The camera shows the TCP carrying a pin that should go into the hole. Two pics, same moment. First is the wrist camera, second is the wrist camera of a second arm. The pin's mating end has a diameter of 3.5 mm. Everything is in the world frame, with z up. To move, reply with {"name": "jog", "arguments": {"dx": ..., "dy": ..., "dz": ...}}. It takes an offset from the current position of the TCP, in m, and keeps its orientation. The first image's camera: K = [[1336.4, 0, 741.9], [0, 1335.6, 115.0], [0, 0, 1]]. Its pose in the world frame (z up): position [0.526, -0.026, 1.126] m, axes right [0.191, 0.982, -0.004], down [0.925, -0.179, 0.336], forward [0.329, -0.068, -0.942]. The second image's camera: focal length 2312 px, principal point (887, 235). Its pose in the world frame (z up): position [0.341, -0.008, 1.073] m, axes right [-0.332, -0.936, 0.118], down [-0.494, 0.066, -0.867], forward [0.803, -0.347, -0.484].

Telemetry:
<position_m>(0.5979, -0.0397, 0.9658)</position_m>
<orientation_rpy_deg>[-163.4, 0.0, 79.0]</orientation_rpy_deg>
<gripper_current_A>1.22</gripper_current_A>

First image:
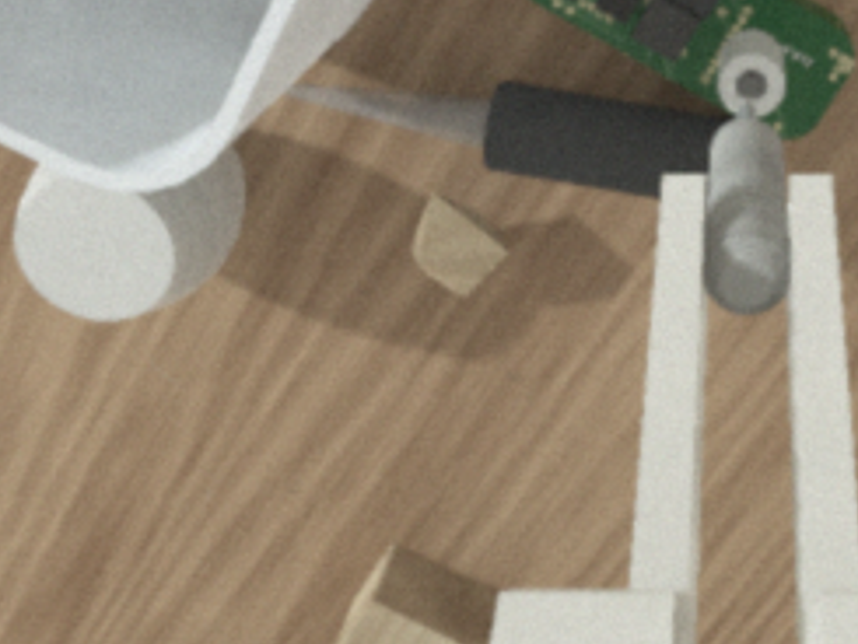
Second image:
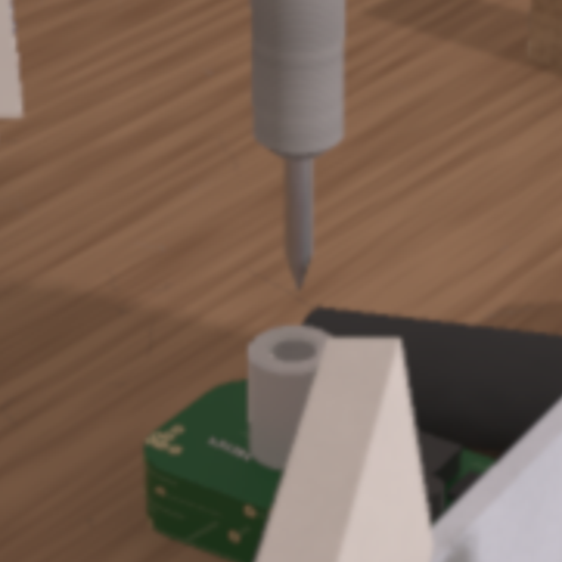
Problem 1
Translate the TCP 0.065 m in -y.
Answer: {"name": "jog", "arguments": {"dx": 0.0000, "dy": -0.0650, "dz": 0.0000}}
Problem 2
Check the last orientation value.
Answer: [-163.4, 0.0, 79.0]
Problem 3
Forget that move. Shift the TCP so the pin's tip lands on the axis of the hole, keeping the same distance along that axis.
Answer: {"name": "jog", "arguments": {"dx": 0.0000, "dy": 0.0007, "dz": 0.0000}}
